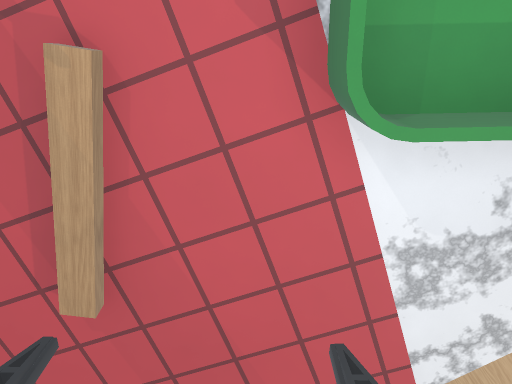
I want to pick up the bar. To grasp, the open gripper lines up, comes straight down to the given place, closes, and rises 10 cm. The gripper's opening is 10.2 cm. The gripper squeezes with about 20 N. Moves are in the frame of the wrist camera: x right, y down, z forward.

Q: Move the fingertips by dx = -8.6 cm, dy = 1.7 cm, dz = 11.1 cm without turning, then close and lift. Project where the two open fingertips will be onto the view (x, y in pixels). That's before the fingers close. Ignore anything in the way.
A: (22, 298) and (172, 302)

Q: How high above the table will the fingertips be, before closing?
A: 0.6 cm

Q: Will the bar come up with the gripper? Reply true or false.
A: true
